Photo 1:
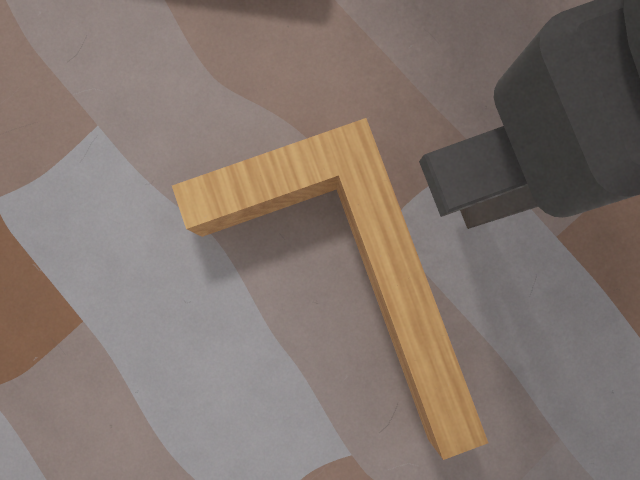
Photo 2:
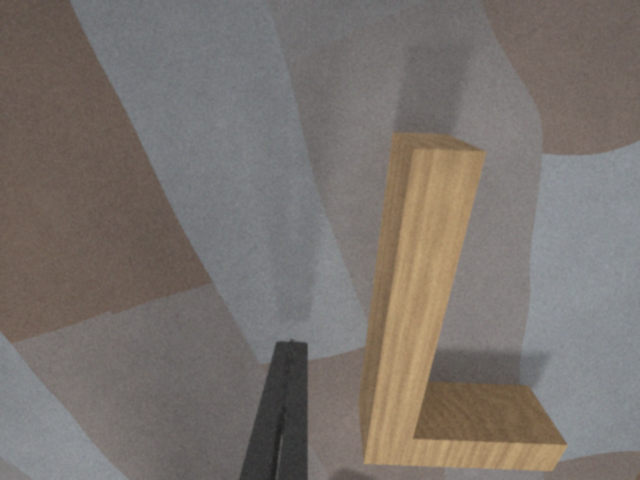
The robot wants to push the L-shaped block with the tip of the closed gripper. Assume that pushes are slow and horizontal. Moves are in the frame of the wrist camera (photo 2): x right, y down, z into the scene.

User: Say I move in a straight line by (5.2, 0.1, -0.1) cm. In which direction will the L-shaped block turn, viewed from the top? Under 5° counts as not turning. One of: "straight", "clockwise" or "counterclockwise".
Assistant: straight
